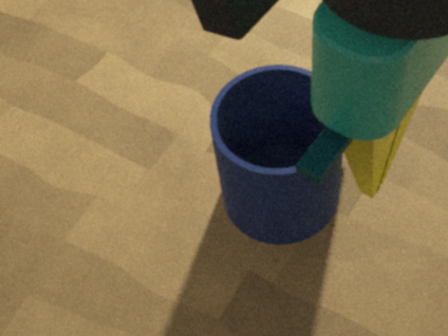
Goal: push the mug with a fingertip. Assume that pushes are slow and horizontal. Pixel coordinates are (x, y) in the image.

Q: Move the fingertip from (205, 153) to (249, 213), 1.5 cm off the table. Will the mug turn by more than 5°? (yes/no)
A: yes
